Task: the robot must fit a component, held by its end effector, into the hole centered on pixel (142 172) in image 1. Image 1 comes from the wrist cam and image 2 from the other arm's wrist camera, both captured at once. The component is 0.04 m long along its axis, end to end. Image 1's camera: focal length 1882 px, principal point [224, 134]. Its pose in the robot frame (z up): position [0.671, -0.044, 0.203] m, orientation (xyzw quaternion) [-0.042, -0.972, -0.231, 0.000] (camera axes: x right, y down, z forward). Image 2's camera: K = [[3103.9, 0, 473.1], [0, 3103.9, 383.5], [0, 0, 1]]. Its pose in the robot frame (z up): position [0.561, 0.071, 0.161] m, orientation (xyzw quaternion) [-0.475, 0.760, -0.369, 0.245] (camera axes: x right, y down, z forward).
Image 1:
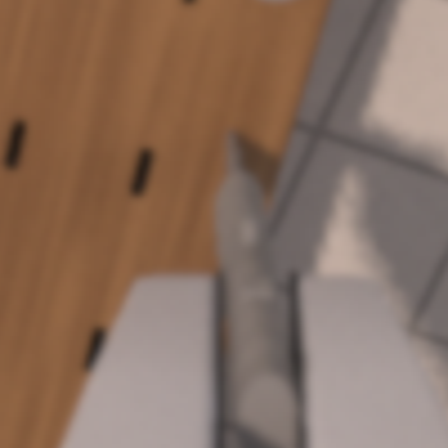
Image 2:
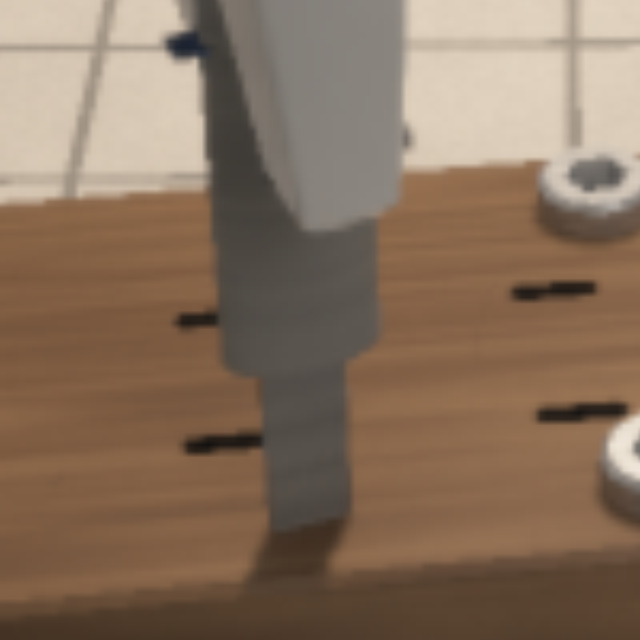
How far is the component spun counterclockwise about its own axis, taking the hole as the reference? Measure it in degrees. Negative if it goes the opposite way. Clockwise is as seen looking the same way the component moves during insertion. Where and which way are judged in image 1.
14
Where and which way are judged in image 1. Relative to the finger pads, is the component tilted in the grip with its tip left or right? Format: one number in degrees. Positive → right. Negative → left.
-3
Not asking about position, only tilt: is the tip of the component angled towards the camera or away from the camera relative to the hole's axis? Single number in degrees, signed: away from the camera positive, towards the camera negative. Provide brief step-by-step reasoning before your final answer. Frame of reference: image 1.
If it were straight, the component would be seen about 27° from end-on
It's seen about 27° from end-on
Its back end leans 27 - 27 = 0°
=> 0
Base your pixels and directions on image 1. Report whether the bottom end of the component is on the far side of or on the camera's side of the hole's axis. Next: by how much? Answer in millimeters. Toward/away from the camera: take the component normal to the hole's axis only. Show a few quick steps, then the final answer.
Image 1: tip at [231, 152], hole at [142, 172]
Image 2: tip at [310, 518], hole at [229, 442]
Let g be the gap along the axis, d the offset away from image 1's camera, and s the offset to the right in image 1
s ≈ 7.6 mm
In image 1 it looks -2.0 mm out along the axis: 0.47 g + 0.88 d - 0.04 s = -2.0
In image 2 it looks -4.1 mm out along the axis: 0.79 g - 0.15 d - 0.6 s = -4.1
Solving: g = 0.2 mm, d = -2.0 mm
=> camera's side, 2.0 mm
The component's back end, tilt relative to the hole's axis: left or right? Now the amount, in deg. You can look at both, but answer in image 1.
right, 2 degrees
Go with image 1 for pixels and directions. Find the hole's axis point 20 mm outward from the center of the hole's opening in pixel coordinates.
[137, 296]
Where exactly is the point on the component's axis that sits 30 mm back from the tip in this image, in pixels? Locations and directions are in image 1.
[257, 345]
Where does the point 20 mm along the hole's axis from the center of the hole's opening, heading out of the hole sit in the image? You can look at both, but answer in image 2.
[199, 115]
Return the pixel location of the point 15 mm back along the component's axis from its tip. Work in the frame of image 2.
[297, 280]
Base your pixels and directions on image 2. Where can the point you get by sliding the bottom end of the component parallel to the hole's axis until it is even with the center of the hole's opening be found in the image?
[310, 520]
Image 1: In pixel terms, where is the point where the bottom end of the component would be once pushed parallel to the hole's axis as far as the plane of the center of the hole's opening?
[231, 151]
